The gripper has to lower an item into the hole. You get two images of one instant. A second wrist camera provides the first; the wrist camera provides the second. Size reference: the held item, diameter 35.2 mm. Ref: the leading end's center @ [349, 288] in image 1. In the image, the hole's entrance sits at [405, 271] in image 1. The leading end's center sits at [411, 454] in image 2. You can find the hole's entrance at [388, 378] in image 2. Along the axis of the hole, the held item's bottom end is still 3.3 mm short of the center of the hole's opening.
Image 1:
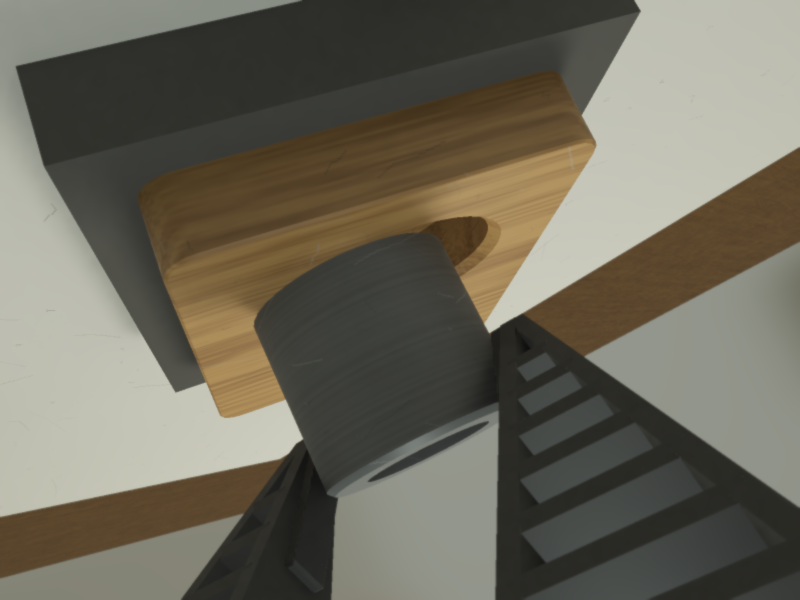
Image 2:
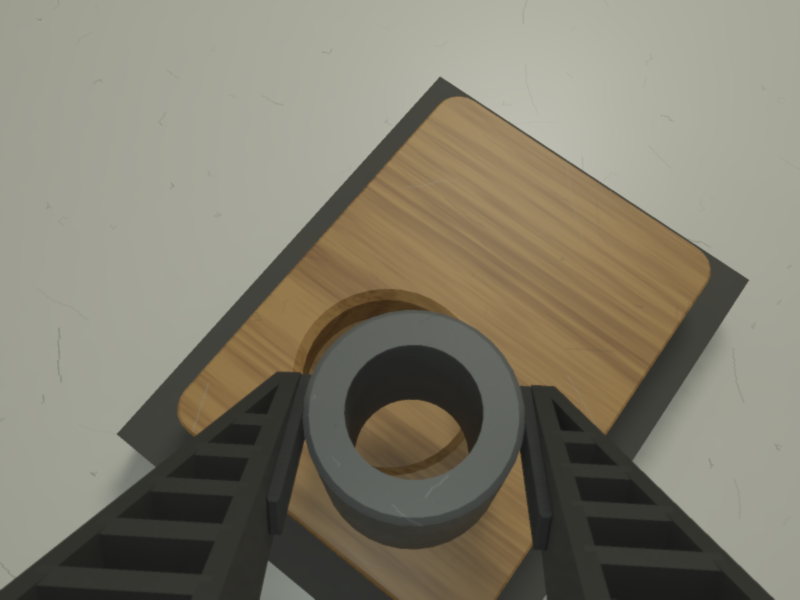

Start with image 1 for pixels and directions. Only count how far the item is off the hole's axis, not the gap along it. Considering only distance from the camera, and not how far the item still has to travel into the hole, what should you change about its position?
Move it farther from the camera
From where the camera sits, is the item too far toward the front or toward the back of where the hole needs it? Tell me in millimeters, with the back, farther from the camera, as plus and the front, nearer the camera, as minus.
-13 mm
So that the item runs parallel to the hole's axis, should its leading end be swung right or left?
Right
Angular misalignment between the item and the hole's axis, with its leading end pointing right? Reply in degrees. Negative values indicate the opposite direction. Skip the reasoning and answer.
-4
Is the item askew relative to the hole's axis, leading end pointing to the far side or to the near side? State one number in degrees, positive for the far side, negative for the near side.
-2
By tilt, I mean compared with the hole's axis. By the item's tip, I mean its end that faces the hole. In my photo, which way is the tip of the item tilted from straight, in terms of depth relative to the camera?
Toward the camera
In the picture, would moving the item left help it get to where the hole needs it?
No
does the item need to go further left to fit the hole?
no
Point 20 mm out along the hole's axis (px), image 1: [446, 367]
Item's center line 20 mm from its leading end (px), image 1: [399, 392]
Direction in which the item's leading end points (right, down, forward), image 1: [-0.43, -0.86, 0.26]
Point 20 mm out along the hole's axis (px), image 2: [392, 349]
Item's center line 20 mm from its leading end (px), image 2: [412, 427]
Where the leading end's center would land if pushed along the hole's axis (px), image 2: [410, 457]
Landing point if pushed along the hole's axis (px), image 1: [342, 271]
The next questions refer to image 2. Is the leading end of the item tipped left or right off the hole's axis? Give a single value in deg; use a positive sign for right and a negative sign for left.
3
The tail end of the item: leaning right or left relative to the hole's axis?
Left
